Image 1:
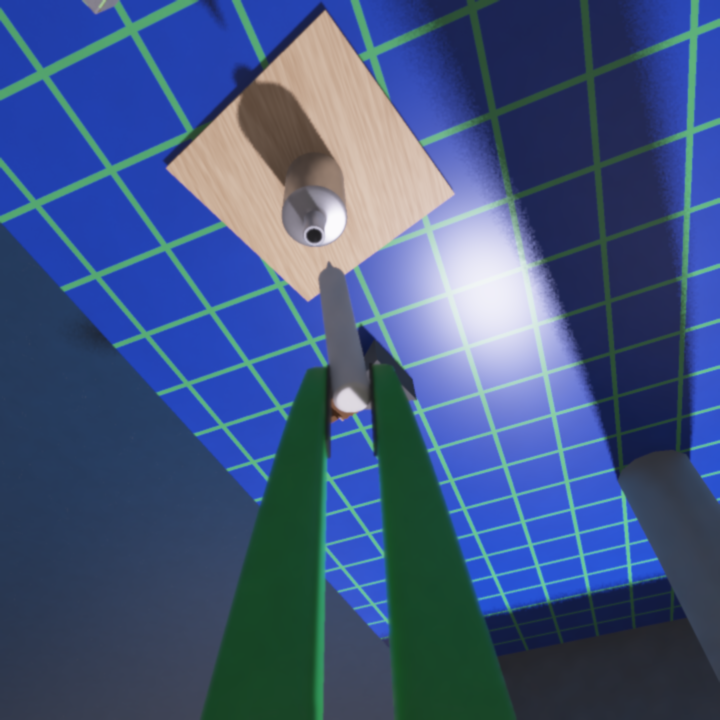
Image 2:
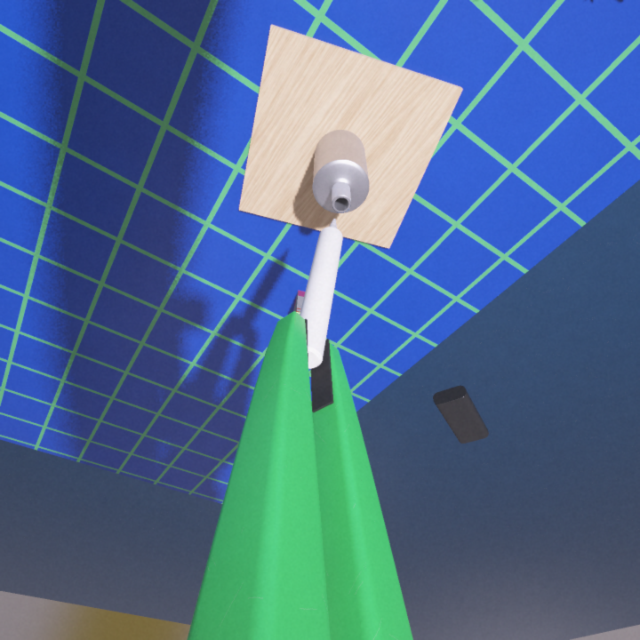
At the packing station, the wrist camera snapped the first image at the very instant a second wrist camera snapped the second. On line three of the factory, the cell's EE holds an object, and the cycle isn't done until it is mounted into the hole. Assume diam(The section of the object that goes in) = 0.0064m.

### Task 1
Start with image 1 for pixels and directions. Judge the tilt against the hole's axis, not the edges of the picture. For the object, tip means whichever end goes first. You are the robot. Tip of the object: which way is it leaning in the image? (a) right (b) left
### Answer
b
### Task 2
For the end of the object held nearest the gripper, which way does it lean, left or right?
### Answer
right
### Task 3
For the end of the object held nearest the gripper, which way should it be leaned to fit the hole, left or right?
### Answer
left
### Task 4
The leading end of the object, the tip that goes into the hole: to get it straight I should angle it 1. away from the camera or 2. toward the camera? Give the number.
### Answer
2
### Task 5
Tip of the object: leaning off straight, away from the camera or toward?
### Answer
Away
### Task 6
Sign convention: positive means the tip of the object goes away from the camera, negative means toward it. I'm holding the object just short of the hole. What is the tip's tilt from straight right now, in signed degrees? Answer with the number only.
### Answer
5.3
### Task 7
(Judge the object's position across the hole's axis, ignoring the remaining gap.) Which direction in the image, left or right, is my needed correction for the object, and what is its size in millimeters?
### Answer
Left, 6.6 mm
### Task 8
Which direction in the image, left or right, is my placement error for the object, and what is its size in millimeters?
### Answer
Right, 6.6 mm
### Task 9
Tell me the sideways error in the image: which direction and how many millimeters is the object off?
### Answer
Right, 6.6 mm
